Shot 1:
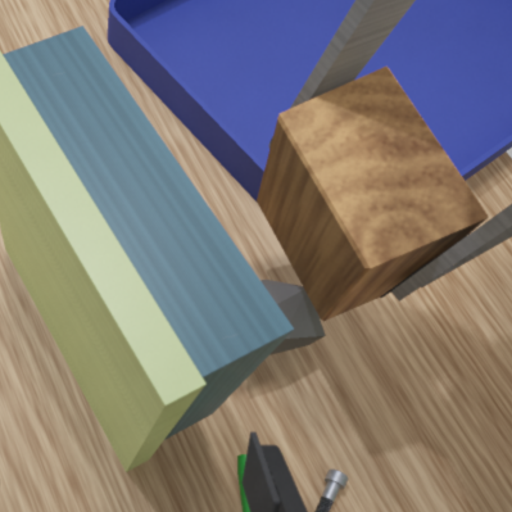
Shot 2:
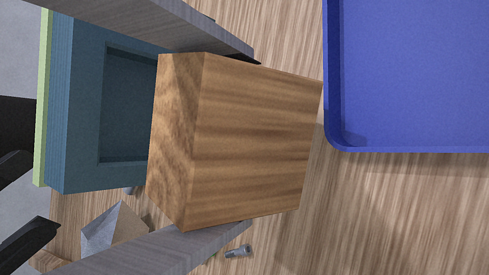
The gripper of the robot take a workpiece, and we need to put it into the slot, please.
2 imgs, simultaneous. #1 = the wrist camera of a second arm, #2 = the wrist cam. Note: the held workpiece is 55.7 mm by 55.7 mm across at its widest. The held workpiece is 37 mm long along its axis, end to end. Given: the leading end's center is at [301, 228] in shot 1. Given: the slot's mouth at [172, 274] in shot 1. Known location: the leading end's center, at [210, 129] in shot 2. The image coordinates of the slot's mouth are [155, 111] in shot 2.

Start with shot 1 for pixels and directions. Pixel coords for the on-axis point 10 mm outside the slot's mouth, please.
[197, 261]

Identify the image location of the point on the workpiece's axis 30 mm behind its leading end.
[383, 193]

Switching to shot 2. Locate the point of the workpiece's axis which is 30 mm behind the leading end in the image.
[251, 143]

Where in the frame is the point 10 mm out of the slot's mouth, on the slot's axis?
[166, 112]

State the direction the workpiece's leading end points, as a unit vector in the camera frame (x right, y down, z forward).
[-0.61, -0.22, 0.76]

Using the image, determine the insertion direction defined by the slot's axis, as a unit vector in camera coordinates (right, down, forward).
[-0.77, -0.11, 0.62]

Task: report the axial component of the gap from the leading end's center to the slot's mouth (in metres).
0.0474 m

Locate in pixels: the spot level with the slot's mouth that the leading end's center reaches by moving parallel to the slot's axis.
[151, 121]

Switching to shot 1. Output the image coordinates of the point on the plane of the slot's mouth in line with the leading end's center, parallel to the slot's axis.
[183, 285]

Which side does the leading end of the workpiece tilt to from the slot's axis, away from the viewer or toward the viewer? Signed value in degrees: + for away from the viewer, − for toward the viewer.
+14.0

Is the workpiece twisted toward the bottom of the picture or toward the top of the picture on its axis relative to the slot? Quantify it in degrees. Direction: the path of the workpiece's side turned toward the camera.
Down, 2.0°

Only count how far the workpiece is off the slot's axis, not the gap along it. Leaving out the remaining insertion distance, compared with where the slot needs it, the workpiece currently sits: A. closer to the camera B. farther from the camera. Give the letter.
A

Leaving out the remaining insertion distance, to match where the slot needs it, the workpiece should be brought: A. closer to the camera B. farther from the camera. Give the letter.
B

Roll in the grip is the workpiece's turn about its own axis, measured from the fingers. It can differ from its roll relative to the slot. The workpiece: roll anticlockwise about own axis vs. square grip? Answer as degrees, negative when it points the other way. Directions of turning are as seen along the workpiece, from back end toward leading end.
-2.2

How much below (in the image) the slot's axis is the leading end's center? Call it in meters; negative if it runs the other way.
+0.0051

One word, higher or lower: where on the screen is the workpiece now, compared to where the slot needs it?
lower

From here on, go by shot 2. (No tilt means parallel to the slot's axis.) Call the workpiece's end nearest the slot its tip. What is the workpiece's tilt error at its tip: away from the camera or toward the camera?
The tip is off by 12.5° away from the camera.

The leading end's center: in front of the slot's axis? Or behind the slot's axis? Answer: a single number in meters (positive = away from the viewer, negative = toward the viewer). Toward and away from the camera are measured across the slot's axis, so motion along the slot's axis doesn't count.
-0.0024

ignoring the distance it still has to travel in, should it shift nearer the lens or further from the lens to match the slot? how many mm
further from the lens, 2.4 mm
